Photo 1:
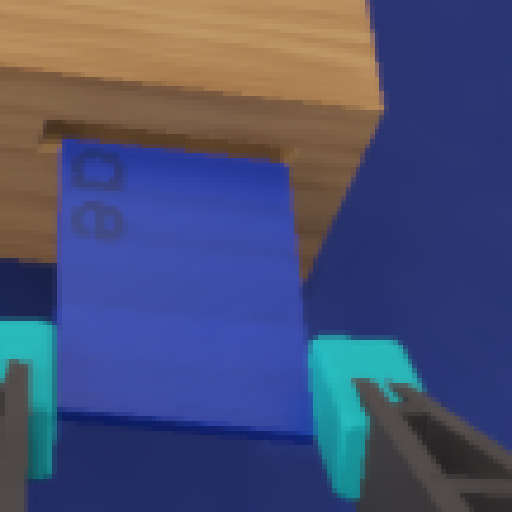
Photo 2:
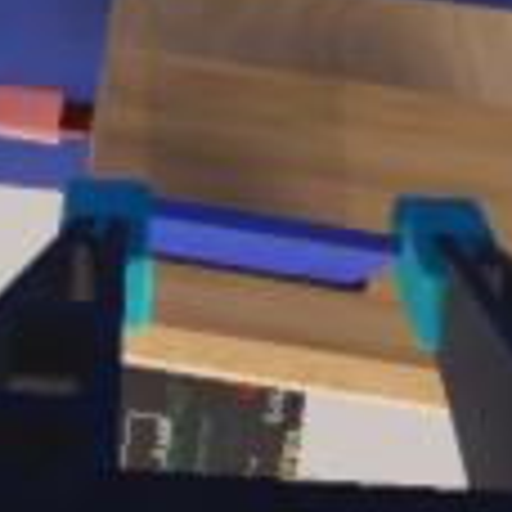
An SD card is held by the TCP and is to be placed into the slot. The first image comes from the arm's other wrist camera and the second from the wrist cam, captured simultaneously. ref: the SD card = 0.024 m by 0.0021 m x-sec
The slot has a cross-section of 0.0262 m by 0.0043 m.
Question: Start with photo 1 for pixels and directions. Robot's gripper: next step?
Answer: It's lined up and straight, so slide it straight in.
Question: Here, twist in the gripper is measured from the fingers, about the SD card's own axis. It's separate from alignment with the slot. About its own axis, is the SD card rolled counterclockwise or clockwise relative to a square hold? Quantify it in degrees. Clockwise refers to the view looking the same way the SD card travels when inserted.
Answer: clockwise, 6°
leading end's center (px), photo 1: [173, 155]
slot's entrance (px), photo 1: [167, 148]
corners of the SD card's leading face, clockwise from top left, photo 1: [62, 136], [287, 162], [282, 174], [59, 149]
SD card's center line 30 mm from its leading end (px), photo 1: [184, 408]
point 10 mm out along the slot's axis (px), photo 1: [169, 224]
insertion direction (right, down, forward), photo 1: [0.04, -0.74, 0.67]
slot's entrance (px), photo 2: [254, 255]
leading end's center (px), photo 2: [250, 258]
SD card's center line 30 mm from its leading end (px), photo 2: [274, 229]
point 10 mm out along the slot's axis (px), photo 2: [262, 246]
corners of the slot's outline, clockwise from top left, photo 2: [147, 219], [367, 254], [363, 291], [141, 255]
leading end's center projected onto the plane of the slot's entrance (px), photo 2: [249, 259]
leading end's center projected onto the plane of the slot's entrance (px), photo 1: [173, 145]
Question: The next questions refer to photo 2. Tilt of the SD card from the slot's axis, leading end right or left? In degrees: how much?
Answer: 0°
